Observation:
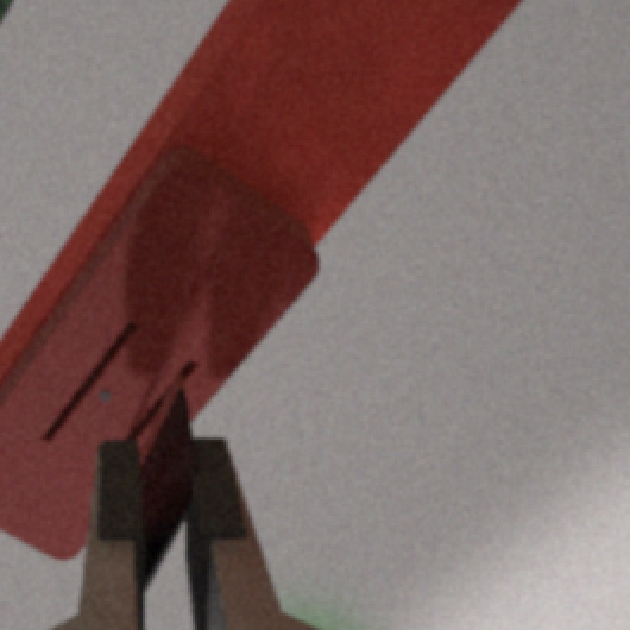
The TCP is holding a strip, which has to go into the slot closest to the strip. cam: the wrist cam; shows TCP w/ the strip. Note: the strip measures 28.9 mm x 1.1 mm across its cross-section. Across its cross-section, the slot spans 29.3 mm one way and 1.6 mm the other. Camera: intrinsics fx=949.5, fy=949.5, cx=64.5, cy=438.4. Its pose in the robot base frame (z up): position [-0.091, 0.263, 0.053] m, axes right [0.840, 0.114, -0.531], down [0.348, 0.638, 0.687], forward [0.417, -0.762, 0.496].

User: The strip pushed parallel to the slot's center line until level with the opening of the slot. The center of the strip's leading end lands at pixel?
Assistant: [148, 408]

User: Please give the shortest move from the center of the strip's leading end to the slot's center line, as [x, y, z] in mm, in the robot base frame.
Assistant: [1.1, 0.3, 2.1]

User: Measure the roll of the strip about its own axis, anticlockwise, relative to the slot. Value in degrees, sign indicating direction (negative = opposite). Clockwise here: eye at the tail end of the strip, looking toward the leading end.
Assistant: +14

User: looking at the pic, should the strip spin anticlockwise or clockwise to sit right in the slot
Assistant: clockwise

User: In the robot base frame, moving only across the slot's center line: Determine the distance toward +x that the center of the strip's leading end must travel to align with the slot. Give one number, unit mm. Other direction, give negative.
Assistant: +1

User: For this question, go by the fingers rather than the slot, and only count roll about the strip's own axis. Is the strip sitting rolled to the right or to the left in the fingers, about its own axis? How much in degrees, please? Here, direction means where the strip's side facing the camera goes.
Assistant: Right, 21 degrees

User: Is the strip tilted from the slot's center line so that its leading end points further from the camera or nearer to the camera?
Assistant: Nearer

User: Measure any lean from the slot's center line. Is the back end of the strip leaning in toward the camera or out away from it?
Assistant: away

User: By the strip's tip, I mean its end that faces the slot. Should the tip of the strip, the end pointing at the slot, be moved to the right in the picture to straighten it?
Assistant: Yes

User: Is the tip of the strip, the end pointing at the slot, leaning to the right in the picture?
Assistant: No

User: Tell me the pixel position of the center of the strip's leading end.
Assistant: [147, 440]

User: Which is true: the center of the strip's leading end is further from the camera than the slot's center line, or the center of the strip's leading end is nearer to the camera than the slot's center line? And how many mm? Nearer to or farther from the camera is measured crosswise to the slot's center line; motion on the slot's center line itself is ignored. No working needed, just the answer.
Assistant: Nearer, 2 mm

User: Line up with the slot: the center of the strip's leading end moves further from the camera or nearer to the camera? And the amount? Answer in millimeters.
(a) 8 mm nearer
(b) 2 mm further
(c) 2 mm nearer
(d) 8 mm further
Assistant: b

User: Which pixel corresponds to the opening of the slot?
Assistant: [146, 420]

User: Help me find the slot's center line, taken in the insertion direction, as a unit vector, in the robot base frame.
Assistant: [0.23, -0.97, 0.00]

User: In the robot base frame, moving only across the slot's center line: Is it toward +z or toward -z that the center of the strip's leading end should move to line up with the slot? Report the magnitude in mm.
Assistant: +z, 2 mm
